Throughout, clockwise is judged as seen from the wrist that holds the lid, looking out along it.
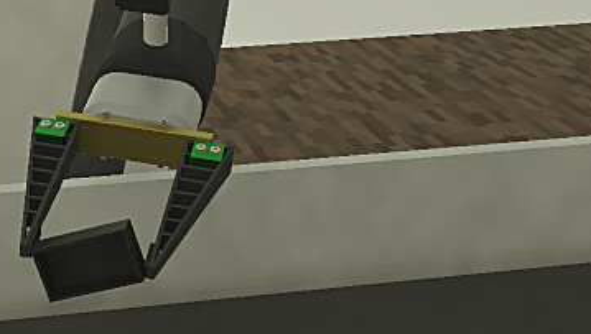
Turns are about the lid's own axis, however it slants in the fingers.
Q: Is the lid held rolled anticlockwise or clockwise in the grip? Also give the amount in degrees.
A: clockwise, 24.1°
